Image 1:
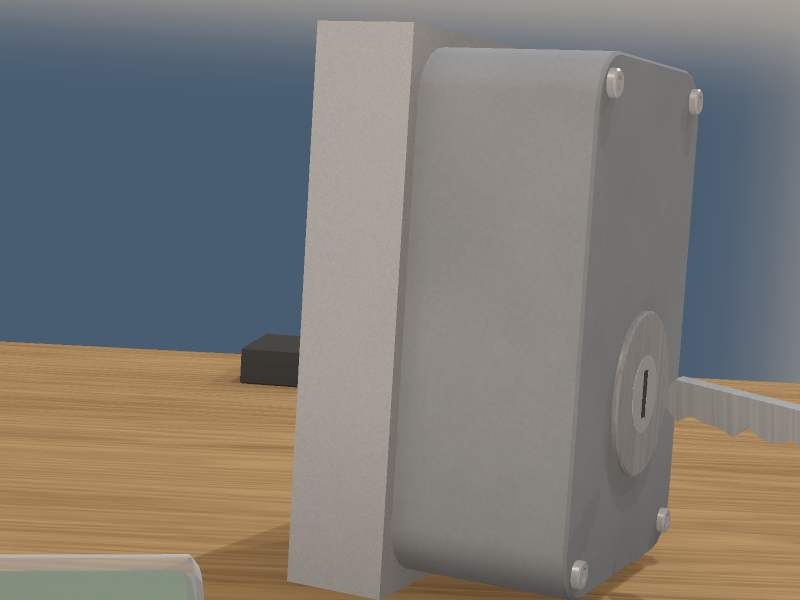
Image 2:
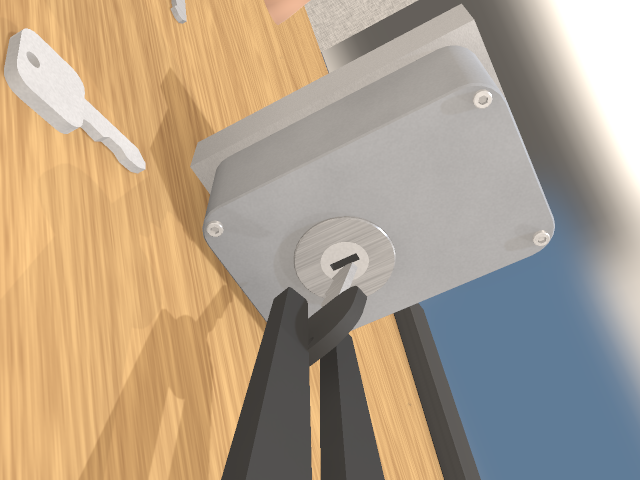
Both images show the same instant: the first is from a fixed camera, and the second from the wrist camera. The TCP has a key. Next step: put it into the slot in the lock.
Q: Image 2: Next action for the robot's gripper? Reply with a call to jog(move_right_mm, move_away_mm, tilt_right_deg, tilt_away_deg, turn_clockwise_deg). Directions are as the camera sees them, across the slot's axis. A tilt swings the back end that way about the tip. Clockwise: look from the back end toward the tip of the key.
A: jog(-0.1, 0.1, 10, 16, 16)
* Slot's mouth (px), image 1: x=644, y=394
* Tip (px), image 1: x=666, y=396
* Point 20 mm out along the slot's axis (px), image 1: x=753, y=407
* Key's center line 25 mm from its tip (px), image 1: x=786, y=427
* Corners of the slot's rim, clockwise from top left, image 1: x=644, y=370, x=648, y=369, x=644, y=417, x=640, y=418
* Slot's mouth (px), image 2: x=344, y=262
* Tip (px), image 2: x=345, y=269
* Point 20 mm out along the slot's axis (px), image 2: x=348, y=304
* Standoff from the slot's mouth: 4 mm
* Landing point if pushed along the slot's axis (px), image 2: x=345, y=261
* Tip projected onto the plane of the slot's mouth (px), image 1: x=644, y=393
